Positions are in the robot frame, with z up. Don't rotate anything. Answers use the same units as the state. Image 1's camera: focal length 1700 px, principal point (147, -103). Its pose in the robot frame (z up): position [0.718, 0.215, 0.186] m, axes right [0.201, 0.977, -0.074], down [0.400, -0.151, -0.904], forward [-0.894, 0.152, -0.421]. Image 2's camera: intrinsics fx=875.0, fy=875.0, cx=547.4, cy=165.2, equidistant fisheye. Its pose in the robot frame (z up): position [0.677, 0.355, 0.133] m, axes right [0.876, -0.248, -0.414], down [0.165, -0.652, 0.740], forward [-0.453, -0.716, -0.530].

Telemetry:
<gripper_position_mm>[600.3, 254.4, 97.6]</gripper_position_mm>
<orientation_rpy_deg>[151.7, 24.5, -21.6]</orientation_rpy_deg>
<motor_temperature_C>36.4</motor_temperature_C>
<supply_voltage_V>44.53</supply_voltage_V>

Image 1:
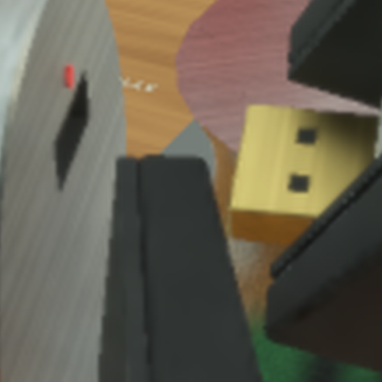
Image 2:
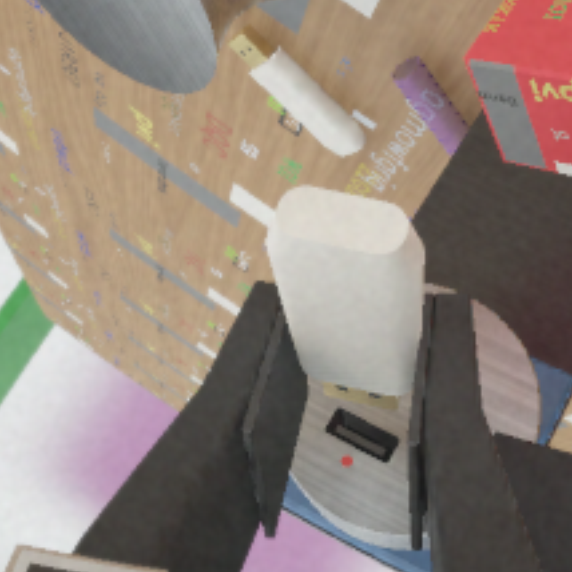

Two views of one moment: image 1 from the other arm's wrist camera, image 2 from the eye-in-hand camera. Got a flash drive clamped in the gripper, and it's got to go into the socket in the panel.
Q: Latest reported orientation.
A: [151.7, 24.5, -21.6]

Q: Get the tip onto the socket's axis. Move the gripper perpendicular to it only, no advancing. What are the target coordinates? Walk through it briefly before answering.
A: Now at [600.3, 254.4, 97.6]
Move by [0.2, -0.1, 3.7]
x: 600.3 + 0.2 = 600.5
y: 254.4 - 0.1 = 254.3
z: 97.6 + 3.7 = 101.3
So: [600.5, 254.3, 101.3]

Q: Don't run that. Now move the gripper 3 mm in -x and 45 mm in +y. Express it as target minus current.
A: [-3.0, 45.0, 0.0]
